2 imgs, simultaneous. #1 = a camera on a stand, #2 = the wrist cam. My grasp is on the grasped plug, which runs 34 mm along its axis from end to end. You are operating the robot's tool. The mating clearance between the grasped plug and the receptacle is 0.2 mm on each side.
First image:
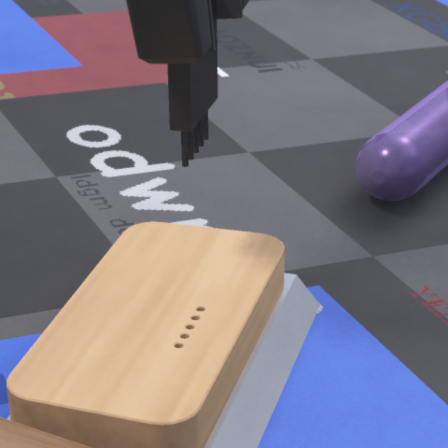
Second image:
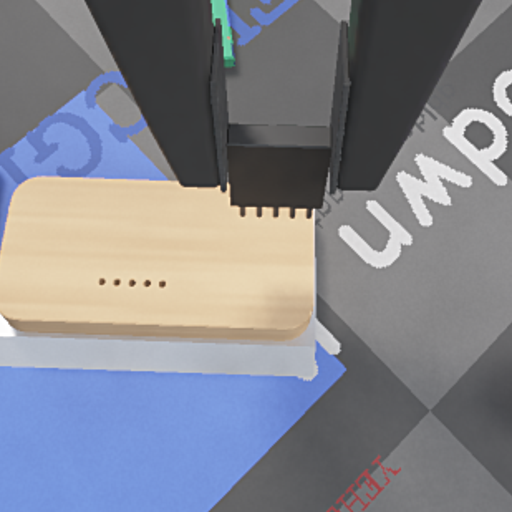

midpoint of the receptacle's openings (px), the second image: (131, 282)
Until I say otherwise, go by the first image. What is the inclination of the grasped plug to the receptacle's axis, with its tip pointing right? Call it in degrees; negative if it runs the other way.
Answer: 0
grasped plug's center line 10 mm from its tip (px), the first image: (194, 106)
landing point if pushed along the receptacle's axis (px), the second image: (271, 253)
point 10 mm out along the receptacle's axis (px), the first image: (188, 280)
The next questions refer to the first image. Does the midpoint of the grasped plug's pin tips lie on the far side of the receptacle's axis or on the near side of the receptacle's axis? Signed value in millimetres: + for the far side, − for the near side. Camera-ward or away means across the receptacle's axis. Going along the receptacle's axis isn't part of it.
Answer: 33.2
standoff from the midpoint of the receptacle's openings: 22.3 mm
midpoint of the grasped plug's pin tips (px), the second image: (275, 215)
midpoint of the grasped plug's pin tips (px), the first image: (195, 151)
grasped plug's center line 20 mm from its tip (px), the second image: (277, 172)
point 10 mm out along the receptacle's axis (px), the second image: (126, 267)
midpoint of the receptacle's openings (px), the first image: (189, 326)
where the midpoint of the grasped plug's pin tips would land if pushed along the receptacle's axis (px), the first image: (197, 247)
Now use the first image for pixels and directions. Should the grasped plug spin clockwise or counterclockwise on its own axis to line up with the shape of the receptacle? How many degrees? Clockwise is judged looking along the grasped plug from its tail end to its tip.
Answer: 0°
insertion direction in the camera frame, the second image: [-0.03, 0.50, 0.87]
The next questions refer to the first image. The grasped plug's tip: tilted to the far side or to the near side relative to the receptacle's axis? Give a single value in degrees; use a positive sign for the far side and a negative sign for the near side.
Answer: 1
